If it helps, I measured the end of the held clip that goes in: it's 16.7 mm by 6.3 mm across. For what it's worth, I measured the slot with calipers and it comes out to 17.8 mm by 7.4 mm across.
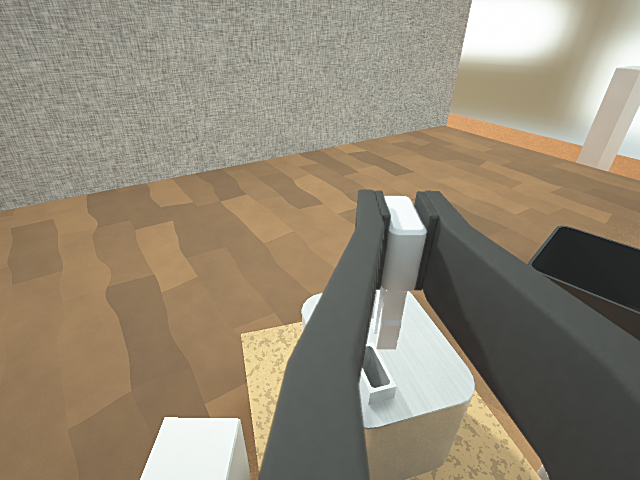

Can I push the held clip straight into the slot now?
No. Twist the held clip 16° counterclockwise, as seen from its back end. Shift the held clip 2 mm left and 2 mm to the far side. Then push it straight in.
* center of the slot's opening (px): (371, 365)
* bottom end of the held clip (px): (382, 331)
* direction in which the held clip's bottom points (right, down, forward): [-0.02, 0.84, 0.54]
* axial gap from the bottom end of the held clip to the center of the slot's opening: 20 mm
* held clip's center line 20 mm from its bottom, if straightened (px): (390, 284)
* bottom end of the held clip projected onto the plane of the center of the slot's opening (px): (376, 371)
